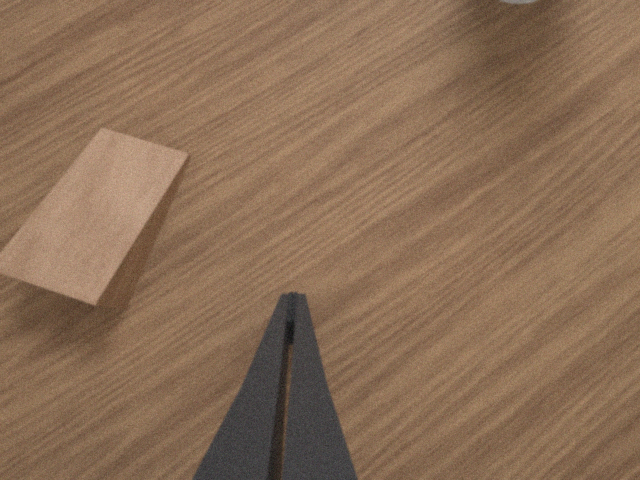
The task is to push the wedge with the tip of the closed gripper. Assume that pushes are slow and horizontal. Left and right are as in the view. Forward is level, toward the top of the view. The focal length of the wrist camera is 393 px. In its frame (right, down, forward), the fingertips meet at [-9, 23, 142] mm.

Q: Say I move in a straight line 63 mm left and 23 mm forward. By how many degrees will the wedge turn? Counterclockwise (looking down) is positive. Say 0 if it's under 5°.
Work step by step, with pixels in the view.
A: The push goes from [294, 303] to [127, 241].
In the view, it goes mostly left.
The center of mass is at [96, 229]. Projected to the push's height, it's at [100, 231].
The push's line passes through the center of mass.
Pushing left, through the center of mass, slides it with almost no turn.
Answer: 0

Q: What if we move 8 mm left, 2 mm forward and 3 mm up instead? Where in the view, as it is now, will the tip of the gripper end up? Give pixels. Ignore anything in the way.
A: [270, 296]
